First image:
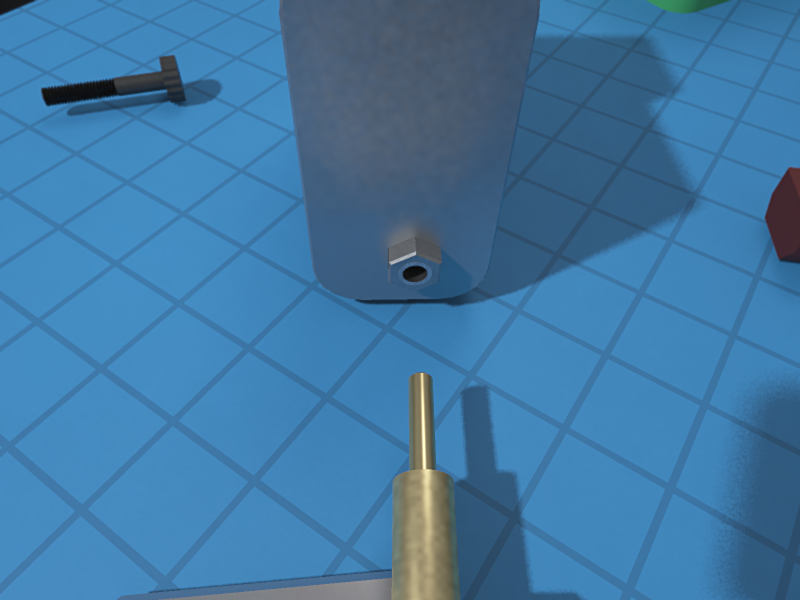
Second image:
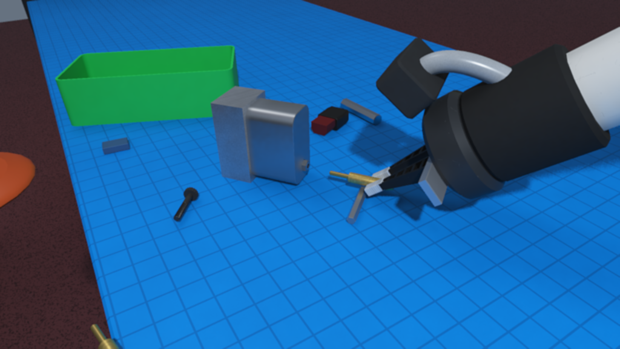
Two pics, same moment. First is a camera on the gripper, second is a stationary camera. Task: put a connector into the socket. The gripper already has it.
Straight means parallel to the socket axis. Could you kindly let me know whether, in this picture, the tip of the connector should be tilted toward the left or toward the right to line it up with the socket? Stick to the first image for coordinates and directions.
The tip should be tilted toward the left.
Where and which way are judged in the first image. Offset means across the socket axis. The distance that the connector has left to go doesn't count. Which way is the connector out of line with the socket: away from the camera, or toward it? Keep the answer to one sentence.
It is out of line away from the camera.
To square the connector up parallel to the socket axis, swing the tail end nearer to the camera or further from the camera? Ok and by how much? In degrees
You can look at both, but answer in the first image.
further, 0.4 degrees
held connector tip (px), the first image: x=420, y=376
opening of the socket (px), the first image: x=414, y=273
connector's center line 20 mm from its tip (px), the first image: x=423, y=495
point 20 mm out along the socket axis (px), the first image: x=421, y=366
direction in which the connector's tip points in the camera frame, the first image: [0.00, -0.77, 0.64]
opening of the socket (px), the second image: x=308, y=165
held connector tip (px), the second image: x=329, y=172
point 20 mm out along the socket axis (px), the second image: x=329, y=170
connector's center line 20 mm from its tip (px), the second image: x=351, y=177
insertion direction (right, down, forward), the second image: [-0.92, -0.19, 0.34]
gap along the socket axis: 20.4 mm
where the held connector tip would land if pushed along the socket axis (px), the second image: x=308, y=168
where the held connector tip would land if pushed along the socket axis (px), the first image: x=414, y=282
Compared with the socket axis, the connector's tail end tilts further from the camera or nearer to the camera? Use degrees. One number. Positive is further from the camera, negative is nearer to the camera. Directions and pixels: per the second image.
-1.8
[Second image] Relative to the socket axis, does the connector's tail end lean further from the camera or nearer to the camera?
nearer
